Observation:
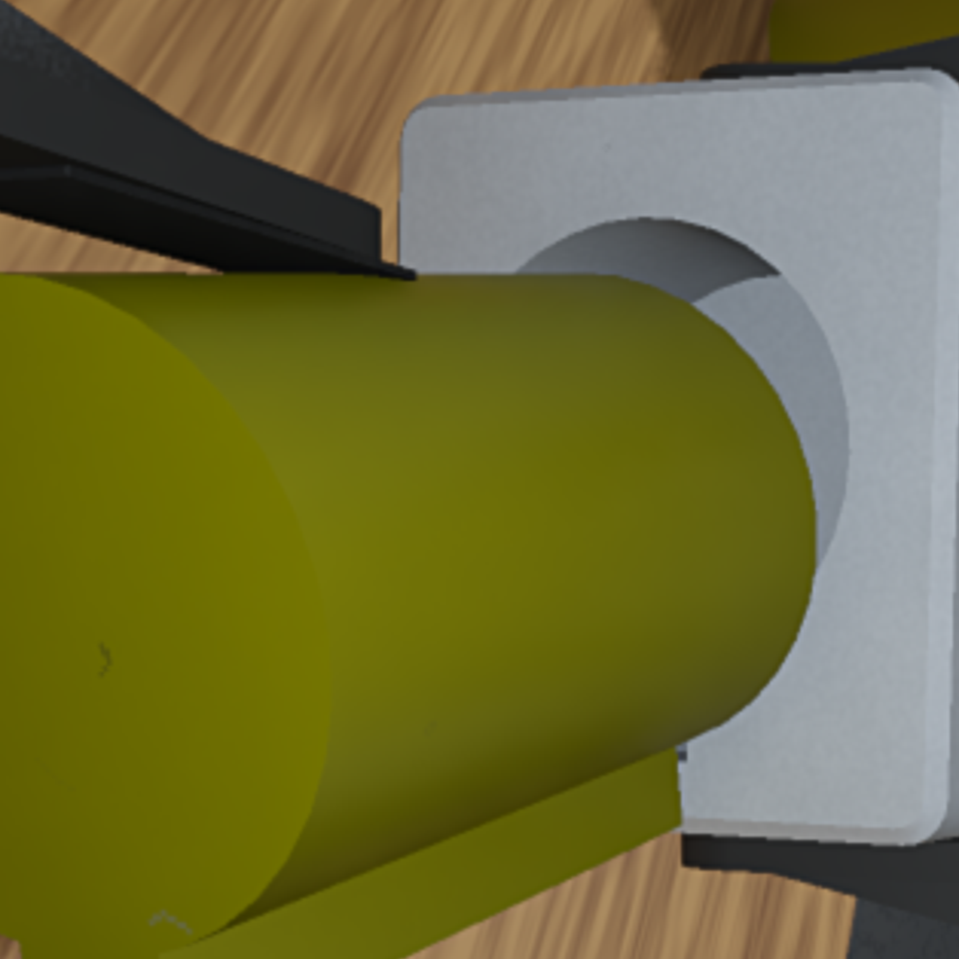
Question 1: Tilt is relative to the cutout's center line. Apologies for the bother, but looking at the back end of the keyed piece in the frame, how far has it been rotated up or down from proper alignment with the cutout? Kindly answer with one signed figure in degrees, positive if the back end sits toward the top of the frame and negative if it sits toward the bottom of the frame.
-11°
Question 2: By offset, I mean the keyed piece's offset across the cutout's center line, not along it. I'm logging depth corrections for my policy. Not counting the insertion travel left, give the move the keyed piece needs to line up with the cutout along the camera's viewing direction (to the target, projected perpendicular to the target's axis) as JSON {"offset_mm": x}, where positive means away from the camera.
{"offset_mm": 2}
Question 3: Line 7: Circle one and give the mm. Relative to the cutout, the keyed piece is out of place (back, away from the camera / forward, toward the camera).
Forward, toward the camera, 2 mm
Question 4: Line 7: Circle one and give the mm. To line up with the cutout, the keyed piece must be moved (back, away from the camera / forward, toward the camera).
Back, away from the camera, 2 mm
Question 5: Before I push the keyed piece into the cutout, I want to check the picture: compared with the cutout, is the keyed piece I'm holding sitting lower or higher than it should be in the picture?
lower
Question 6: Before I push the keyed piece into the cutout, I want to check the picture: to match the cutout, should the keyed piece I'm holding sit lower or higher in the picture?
higher
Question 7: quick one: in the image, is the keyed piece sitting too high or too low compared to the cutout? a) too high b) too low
b
